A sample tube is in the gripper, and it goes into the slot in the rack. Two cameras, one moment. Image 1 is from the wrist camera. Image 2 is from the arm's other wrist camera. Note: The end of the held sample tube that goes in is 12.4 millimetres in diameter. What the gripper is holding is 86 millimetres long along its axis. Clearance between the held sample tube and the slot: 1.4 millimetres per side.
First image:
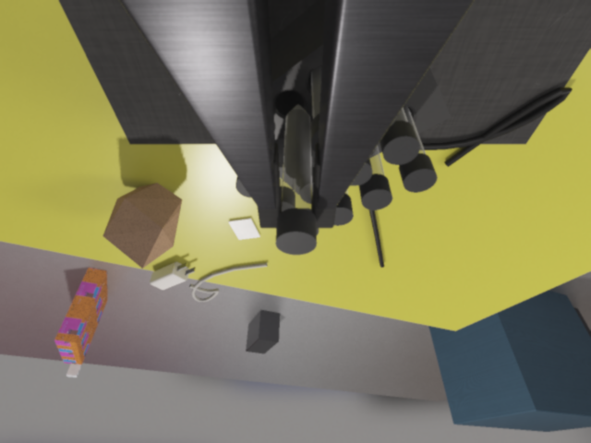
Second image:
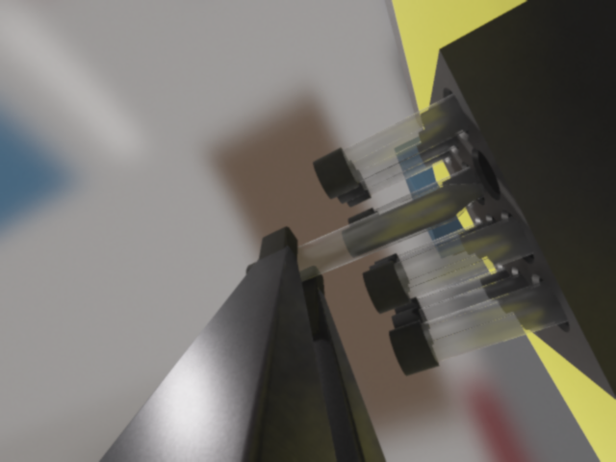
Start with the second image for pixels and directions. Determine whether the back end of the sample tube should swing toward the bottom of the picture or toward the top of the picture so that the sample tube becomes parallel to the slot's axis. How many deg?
0.7 deg down
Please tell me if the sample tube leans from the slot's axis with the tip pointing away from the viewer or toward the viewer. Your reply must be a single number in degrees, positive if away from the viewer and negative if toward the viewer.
-0.3
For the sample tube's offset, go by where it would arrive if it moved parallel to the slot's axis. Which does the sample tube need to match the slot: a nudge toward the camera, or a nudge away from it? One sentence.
It needs a nudge toward the camera.
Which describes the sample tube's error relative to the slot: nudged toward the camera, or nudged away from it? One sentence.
It's nudged away from the camera.
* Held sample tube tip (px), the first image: (298, 107)
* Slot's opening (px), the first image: (289, 105)
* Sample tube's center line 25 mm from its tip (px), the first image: (297, 137)
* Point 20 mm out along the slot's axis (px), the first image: (289, 128)
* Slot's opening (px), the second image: (485, 174)
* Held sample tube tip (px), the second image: (483, 187)
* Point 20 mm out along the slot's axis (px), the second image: (423, 201)
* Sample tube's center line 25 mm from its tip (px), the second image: (408, 218)
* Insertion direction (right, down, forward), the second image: [0.88, -0.40, -0.25]
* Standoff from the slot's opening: 1.7 mm
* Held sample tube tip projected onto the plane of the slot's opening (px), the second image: (488, 185)
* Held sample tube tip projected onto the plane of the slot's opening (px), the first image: (298, 105)
